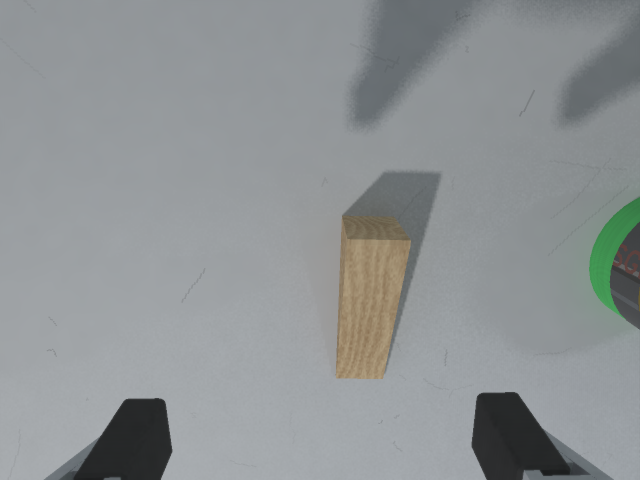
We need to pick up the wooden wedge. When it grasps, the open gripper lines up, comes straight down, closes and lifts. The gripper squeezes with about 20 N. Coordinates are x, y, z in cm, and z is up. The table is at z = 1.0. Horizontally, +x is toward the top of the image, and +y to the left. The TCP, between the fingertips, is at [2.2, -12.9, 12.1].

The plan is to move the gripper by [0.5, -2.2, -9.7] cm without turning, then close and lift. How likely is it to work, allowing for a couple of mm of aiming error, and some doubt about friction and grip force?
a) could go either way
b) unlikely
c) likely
c

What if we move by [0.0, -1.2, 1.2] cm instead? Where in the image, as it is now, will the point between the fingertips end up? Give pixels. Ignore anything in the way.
[384, 467]

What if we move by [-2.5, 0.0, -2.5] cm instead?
[320, 436]
